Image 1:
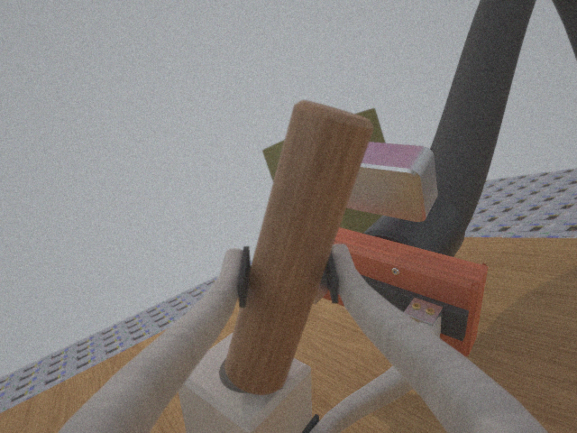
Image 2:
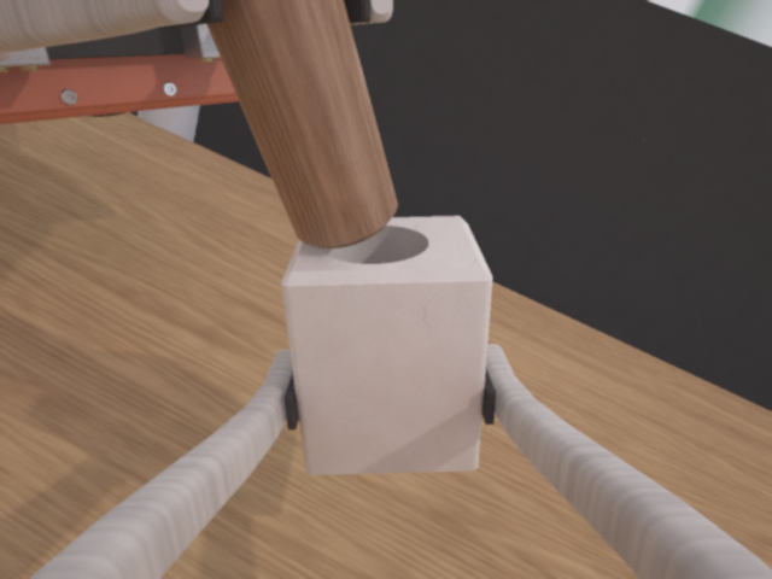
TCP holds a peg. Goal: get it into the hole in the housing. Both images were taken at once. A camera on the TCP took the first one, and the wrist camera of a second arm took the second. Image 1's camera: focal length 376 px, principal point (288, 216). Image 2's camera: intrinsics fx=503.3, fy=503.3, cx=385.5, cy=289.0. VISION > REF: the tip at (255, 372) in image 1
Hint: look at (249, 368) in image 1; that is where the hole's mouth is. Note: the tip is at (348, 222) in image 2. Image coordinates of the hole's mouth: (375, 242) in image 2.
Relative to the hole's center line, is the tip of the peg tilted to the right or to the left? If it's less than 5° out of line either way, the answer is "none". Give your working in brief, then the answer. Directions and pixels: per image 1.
Tip at (255, 372)
50 mm back along its center line: (287, 267)
If it were straight, that would be at (245, 264)
The difference has a component of 41.7 px to the right
At about 2.8 px/mm, that's 41.7 / 2.8 = 14.9 mm
Its tail end leans asin(14.9 / 50) = 17° that way, so its tip points to the left
=> Left

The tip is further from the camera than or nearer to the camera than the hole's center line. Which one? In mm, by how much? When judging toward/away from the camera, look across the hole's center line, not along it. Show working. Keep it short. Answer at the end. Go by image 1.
Image 1: tip at (255, 372), hole at (249, 368)
Image 2: tip at (348, 222), hole at (375, 242)
Let g be the gap along the axis, d the offset away from image 1's camera, and s the offset to the right in image 1
s ≈ 2.0 mm
In image 1 it looks -1.8 mm out along the axis: 0.72 g + 0.69 d - 0.01 s = -1.8
In image 2 it looks 5.1 mm out along the axis: 0.93 g - 0.25 d - 0.26 s = 5.1
Solving: g = 4.2 mm, d = -6.9 mm
=> Nearer, 6.9 mm
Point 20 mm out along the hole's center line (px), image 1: (246, 330)
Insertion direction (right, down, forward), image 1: [0.04, 0.93, 0.38]
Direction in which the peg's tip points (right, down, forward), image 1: [-0.26, 0.90, 0.35]
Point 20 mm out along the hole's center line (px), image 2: (372, 159)
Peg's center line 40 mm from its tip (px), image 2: (289, 50)
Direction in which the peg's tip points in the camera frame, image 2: [0.24, 0.76, 0.60]
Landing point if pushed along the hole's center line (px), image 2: (349, 238)
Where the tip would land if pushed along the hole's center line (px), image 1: (255, 380)
